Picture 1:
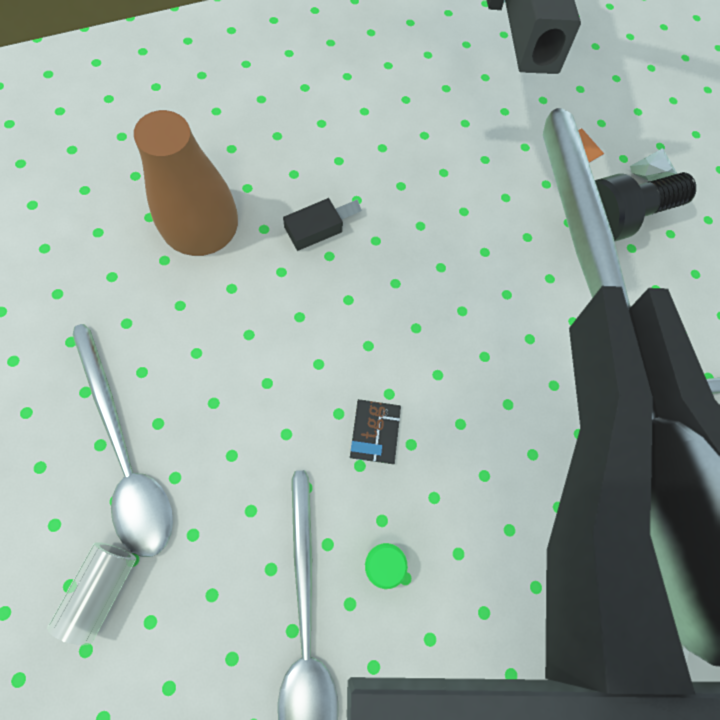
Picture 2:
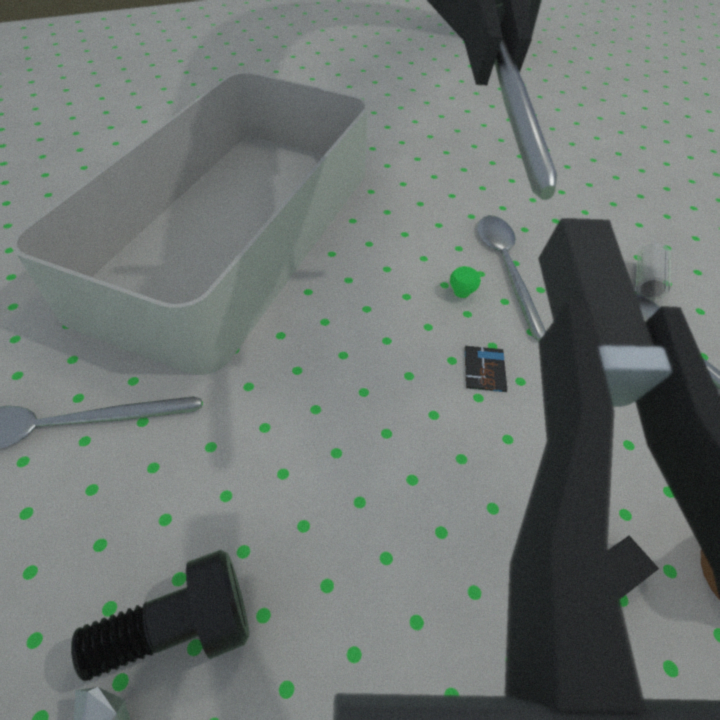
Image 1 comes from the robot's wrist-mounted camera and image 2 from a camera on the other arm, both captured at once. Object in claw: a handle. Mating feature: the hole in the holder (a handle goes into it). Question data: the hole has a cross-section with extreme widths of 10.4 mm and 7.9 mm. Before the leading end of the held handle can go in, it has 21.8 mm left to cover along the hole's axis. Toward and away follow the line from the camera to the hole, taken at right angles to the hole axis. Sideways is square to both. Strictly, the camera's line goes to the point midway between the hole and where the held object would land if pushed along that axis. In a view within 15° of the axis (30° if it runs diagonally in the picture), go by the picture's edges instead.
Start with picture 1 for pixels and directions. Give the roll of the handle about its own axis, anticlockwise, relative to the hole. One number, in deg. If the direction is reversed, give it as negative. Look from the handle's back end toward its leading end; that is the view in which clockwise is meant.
-11.1

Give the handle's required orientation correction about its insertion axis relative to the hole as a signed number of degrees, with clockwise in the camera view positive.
-11.1°

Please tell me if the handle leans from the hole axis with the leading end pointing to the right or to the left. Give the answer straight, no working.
Left

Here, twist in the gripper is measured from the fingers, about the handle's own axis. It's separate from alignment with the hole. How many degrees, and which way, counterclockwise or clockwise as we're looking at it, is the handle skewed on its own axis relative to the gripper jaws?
11.1 degrees clockwise

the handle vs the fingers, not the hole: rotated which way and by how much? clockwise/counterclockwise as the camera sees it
clockwise, 11.1°

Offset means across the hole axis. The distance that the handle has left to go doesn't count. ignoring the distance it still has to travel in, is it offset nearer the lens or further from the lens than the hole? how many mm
further from the lens, 4 mm

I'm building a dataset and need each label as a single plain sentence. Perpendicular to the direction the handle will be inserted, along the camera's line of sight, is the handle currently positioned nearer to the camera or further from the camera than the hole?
It is positioned further from the camera.

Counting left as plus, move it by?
-2 mm

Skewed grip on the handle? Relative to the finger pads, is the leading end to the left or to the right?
Left

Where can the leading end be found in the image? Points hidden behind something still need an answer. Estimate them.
[554, 116]

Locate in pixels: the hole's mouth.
[548, 47]

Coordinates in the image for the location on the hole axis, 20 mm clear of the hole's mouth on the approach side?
[560, 96]

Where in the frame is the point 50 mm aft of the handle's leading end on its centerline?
[601, 270]

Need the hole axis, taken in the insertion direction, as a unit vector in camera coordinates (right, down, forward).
[0.00, -0.91, 0.42]

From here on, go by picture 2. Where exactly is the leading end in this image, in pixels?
[547, 192]

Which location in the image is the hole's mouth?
[572, 240]

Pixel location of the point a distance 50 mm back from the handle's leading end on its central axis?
[510, 82]

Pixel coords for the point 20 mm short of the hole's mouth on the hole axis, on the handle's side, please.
[556, 184]

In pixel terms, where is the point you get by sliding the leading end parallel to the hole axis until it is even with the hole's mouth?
[564, 253]

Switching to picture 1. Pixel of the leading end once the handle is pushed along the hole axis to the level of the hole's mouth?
[542, 63]
